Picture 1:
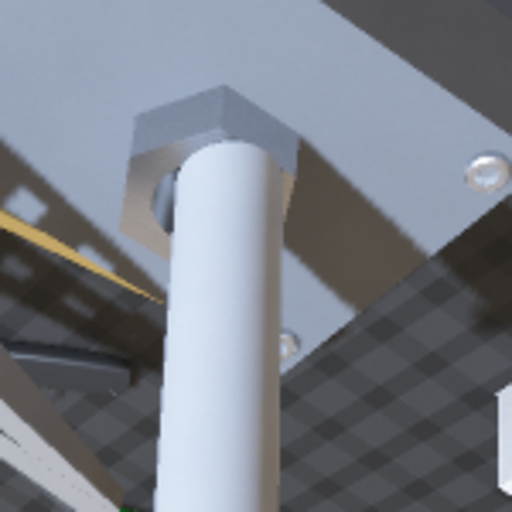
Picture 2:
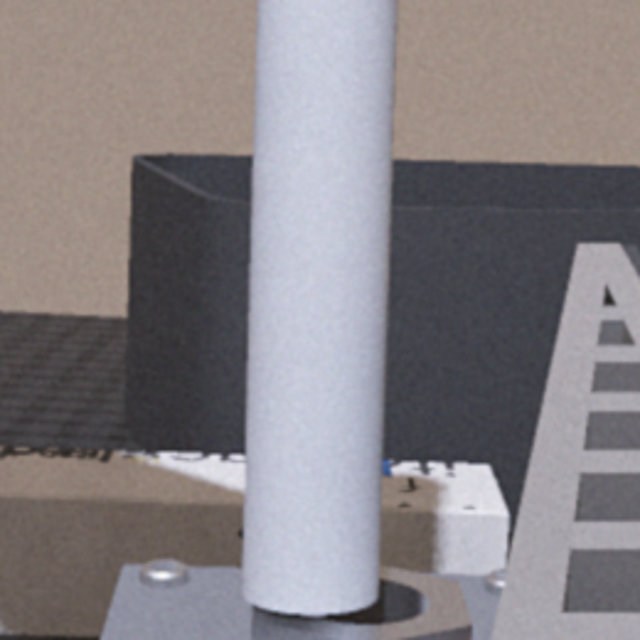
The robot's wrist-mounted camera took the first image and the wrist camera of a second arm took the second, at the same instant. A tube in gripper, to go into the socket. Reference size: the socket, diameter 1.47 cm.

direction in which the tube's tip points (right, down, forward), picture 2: [-0.03, 1.00, 0.09]
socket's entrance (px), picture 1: (204, 205)
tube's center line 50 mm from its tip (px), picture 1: (217, 469)
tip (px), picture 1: (229, 184)
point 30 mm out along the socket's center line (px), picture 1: (184, 361)
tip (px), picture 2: (310, 593)
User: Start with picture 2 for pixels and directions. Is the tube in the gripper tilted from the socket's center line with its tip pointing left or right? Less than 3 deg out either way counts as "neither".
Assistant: neither
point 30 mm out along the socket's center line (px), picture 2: (374, 320)
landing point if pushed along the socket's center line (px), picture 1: (229, 181)
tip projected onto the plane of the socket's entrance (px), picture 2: (310, 598)
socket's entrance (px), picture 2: (360, 599)
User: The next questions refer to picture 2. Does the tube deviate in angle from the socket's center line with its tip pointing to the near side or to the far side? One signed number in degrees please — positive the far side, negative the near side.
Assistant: -3
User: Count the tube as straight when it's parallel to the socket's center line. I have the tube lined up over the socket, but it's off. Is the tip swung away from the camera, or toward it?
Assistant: Toward the camera.
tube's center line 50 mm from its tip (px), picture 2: (324, 116)
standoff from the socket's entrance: 0.5 mm
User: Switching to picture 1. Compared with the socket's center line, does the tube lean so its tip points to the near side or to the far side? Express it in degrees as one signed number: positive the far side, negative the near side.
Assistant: -1
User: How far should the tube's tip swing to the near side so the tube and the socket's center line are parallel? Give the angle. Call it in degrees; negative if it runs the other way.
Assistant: -1
